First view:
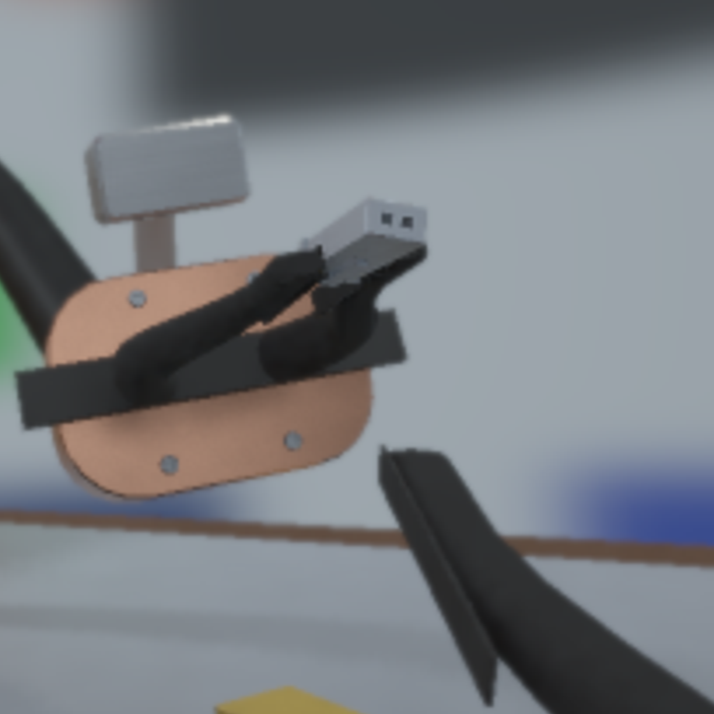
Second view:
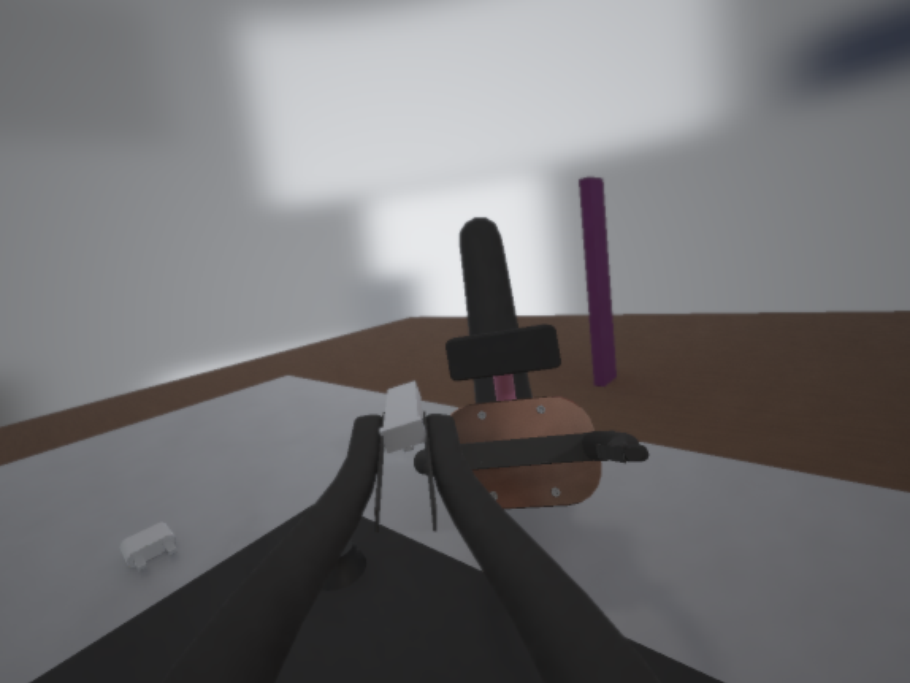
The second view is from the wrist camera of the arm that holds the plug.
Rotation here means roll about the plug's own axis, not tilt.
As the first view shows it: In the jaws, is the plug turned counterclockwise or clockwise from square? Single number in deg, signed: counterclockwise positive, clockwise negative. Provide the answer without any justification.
-18
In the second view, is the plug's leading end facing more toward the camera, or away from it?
away
